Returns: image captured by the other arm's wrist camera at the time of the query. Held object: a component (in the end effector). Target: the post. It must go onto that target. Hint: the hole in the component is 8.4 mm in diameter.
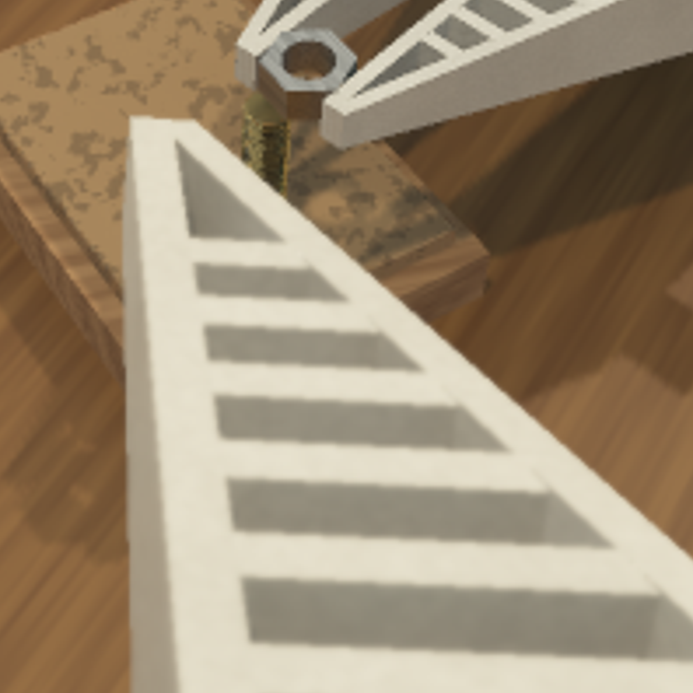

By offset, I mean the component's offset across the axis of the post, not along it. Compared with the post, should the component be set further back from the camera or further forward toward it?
Further back
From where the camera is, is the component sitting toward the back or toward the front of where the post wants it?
front
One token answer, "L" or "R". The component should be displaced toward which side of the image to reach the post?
L
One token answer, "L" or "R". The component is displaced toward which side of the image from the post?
R
